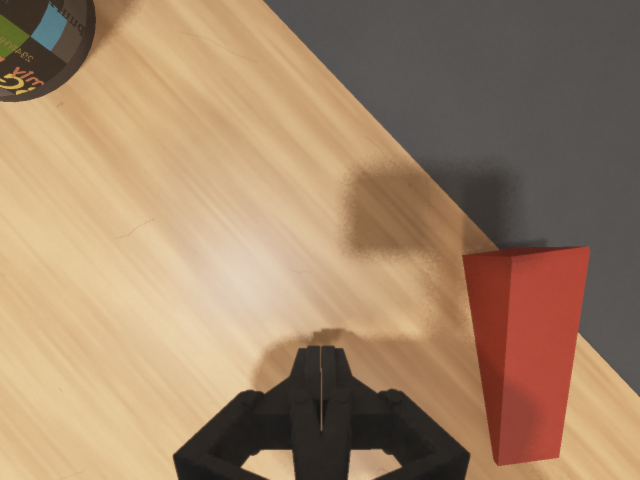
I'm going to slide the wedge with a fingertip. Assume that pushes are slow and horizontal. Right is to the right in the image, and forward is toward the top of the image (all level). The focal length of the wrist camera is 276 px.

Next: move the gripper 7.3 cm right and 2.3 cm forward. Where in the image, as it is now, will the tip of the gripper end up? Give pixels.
(510, 304)

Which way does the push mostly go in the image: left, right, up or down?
right

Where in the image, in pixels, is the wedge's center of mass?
(520, 331)

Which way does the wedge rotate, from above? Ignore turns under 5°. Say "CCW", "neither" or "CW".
CW

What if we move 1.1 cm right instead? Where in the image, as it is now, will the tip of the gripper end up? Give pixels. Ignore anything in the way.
(349, 363)

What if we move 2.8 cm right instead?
(393, 363)
